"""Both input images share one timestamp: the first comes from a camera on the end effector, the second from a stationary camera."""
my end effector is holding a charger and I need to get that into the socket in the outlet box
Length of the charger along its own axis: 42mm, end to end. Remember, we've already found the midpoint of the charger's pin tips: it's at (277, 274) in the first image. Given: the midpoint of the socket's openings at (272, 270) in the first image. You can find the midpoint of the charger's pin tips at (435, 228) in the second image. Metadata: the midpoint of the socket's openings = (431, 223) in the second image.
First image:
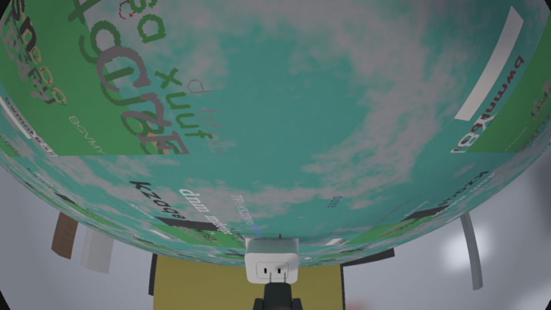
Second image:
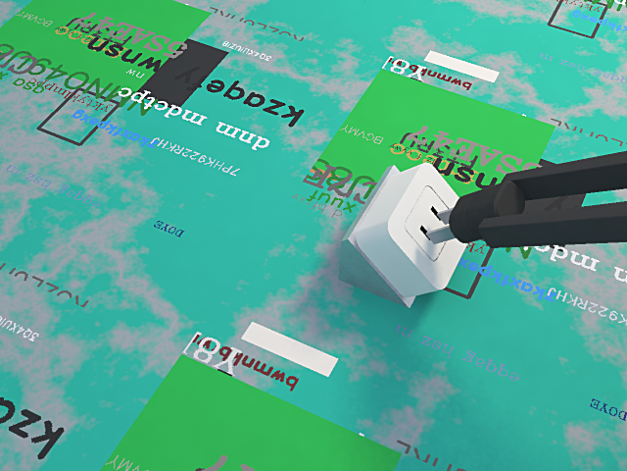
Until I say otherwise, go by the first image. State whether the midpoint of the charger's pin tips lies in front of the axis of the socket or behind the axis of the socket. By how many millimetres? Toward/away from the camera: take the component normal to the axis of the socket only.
0 mm
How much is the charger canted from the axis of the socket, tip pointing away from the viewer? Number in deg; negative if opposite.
0
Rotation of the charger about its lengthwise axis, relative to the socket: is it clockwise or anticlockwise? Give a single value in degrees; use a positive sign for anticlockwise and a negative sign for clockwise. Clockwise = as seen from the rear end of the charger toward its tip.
0
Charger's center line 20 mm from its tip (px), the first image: (277, 290)
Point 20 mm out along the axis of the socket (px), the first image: (271, 286)
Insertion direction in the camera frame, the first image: [0.00, -0.19, 0.98]
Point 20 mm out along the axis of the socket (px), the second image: (465, 212)
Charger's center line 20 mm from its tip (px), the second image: (470, 217)
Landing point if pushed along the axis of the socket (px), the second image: (427, 231)
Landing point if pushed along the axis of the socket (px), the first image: (277, 270)
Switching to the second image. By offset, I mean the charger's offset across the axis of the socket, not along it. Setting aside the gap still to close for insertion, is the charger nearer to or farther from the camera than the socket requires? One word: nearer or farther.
nearer
